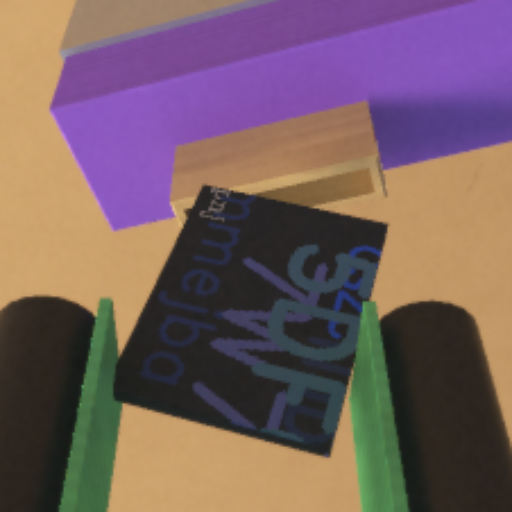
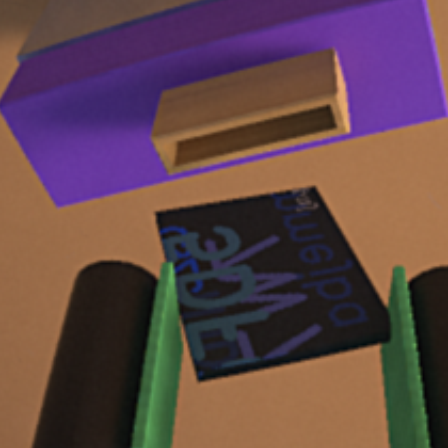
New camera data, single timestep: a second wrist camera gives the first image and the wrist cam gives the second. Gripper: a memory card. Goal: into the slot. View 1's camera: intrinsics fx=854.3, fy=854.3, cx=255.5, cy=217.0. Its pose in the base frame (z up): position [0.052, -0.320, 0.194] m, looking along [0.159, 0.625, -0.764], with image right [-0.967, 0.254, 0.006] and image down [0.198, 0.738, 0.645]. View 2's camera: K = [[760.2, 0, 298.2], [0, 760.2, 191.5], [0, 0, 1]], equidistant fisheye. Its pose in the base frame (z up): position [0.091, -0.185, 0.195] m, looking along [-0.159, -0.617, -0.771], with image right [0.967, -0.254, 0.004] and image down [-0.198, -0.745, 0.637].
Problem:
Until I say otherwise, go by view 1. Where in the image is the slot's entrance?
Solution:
[278, 201]

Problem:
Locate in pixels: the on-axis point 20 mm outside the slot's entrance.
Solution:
[283, 305]

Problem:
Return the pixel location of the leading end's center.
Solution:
[294, 208]

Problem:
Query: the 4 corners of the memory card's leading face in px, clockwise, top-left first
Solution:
[203, 183], [388, 222], [386, 234], [204, 195]

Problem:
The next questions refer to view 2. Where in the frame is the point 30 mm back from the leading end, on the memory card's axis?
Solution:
[295, 345]

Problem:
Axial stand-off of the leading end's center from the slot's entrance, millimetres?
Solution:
9 mm

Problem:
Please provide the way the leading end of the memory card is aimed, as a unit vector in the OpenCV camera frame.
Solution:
[-0.29, -0.53, 0.79]

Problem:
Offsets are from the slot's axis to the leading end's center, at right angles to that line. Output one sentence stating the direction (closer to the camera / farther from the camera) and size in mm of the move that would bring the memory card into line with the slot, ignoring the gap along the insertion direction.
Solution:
Move it 6 mm closer to the camera.

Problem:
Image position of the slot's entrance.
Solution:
[248, 136]

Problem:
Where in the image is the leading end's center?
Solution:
[236, 203]

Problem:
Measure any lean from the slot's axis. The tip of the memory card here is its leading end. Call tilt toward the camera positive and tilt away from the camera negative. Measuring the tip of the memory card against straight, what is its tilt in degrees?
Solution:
-7.6°

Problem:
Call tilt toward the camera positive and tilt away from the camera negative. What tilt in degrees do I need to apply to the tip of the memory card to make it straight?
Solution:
+7.6°

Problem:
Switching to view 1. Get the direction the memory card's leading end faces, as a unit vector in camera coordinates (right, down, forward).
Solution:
[0.28, -0.69, 0.67]

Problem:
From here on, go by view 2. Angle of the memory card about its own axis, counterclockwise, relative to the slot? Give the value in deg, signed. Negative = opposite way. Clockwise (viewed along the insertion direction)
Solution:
-17.2

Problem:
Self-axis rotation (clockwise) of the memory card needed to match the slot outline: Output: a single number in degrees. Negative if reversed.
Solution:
-17.2

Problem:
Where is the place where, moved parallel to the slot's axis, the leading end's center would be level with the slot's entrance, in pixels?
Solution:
[239, 167]

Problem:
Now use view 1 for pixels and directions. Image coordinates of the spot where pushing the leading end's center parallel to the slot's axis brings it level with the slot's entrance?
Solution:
[291, 167]

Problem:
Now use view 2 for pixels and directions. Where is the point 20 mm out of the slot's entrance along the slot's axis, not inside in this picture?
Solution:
[241, 226]
